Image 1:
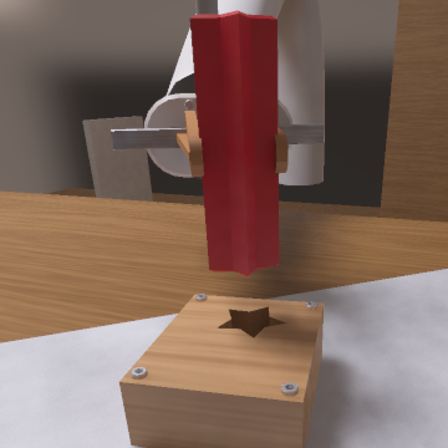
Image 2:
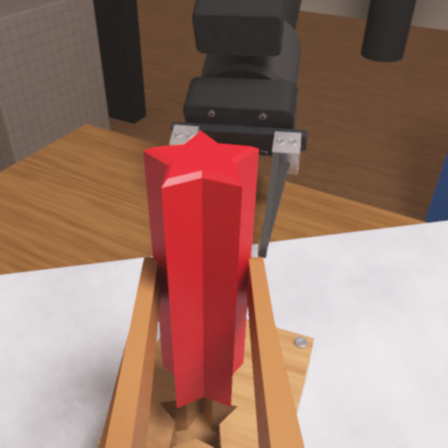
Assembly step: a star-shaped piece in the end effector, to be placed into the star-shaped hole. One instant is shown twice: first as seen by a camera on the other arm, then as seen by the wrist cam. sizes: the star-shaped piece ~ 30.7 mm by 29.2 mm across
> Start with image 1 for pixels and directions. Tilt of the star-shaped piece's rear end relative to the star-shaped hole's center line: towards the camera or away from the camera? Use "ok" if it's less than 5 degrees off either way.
ok
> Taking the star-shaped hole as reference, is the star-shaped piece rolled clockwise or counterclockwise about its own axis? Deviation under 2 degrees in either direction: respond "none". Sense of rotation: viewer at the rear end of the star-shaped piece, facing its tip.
counterclockwise
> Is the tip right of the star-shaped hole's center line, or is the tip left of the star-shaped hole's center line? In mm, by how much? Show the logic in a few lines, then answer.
Tip at [243, 265], star-shaped hole at [250, 320]
Gap along the axis ≈ 27.3 mm
Pushed straight in, it lands at [245, 320]
Its miss has a component of 5.4 px left
Scale that way ≈ 2.12 px/mm
Offset = 5.4 / 2.12 = 2.5 mm
Answer: left, 2.5 mm
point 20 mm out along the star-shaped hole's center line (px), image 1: [249, 281]
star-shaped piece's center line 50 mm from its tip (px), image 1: [238, 147]
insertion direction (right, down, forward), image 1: [0.02, 0.91, 0.42]
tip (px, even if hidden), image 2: [203, 377]
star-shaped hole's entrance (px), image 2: [197, 416]
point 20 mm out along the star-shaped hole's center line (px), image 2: [197, 387]
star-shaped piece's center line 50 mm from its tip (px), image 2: [202, 280]
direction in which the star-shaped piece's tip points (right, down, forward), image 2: [0.00, 0.80, 0.60]
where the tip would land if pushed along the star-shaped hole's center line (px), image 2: [203, 417]
